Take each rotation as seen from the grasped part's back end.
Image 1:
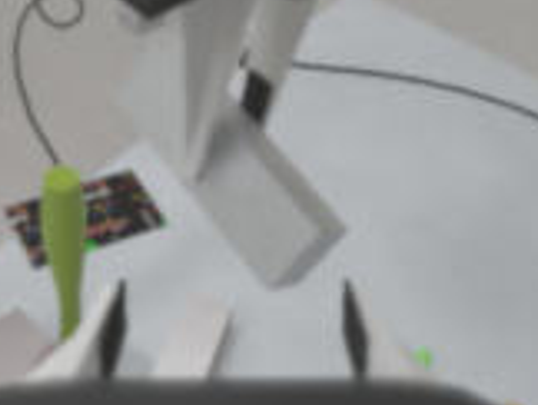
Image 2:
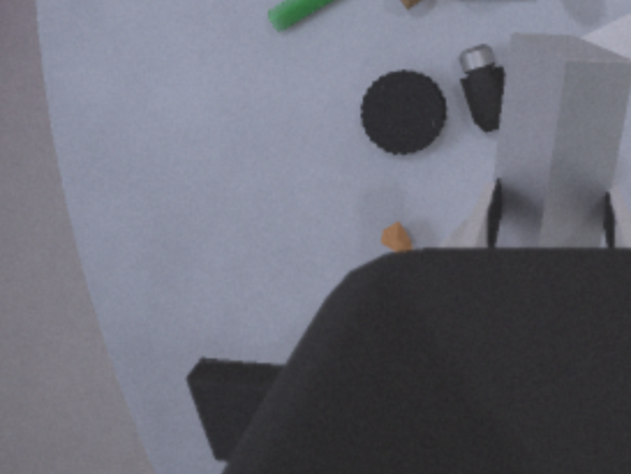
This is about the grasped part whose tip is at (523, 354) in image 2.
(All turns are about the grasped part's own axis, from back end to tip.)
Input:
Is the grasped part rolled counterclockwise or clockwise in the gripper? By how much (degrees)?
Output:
counterclockwise, 30°
